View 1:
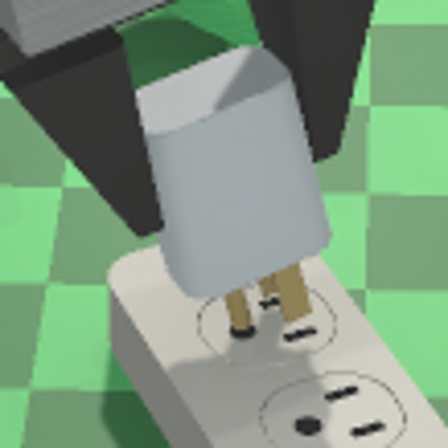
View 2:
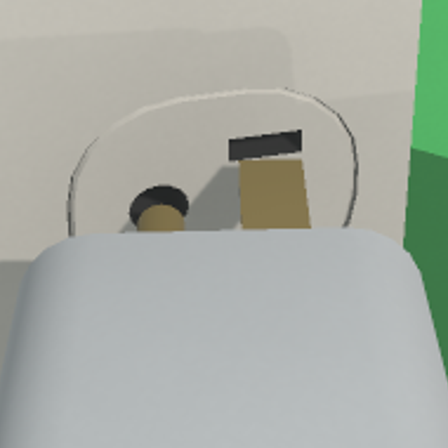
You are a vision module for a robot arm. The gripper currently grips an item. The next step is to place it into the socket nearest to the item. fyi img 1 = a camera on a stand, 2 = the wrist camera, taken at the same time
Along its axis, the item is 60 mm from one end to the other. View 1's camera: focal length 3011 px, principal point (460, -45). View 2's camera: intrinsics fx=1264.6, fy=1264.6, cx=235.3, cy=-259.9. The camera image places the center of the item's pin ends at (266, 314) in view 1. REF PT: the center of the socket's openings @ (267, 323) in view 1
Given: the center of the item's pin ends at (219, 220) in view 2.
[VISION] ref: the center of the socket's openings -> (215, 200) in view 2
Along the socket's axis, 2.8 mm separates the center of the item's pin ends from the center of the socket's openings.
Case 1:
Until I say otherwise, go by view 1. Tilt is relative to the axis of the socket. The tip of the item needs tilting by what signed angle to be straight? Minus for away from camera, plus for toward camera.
-4°

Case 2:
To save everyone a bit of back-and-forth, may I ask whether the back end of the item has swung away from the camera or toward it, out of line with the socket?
Away

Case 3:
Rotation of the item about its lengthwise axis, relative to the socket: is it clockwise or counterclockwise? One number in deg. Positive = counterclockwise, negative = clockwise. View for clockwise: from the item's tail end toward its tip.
0
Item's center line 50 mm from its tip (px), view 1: (215, 128)
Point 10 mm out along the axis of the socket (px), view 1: (267, 289)
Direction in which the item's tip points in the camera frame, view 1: [0.19, 0.86, 0.48]
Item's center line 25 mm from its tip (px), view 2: (223, 409)
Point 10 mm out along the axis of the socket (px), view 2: (234, 276)
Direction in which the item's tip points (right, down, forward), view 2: [-0.02, -0.25, 0.97]
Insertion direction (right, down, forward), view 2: [-0.20, -0.39, 0.90]
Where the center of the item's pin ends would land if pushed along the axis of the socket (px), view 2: (214, 201)
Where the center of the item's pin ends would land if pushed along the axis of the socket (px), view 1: (266, 323)
